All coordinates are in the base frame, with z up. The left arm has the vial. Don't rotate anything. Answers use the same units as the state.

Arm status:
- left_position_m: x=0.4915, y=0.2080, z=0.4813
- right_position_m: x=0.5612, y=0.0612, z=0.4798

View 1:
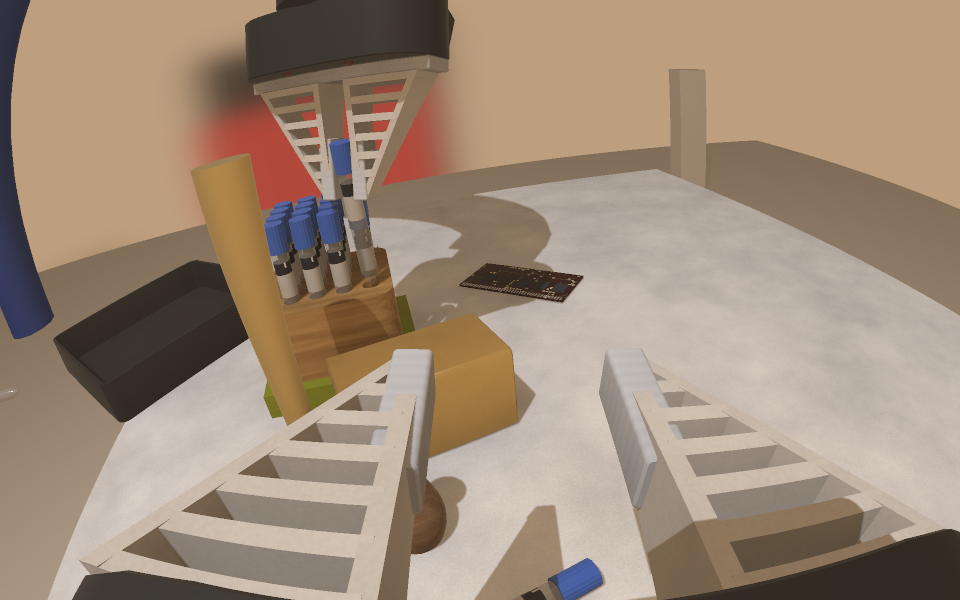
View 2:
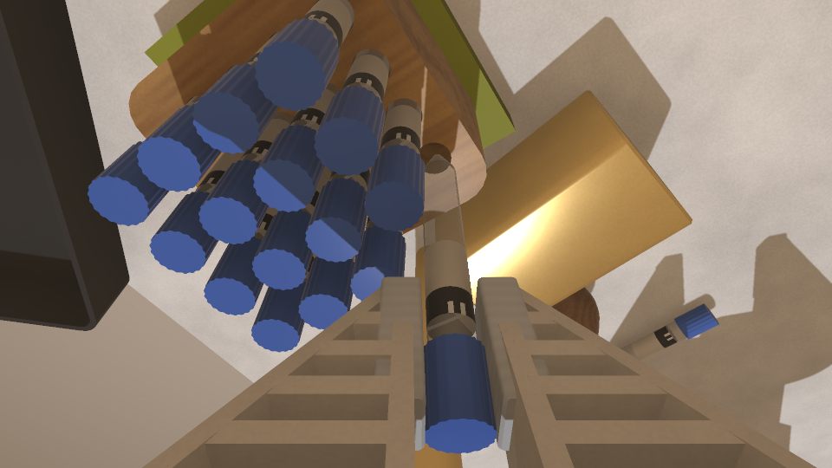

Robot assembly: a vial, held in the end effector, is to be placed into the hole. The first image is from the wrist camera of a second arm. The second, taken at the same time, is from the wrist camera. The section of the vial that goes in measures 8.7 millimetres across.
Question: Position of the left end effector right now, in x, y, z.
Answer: x=0.4915, y=0.2080, z=0.4813

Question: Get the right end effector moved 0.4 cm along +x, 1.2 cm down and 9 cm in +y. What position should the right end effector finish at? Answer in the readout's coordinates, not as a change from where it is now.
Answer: x=0.5652, y=0.1512, z=0.4678
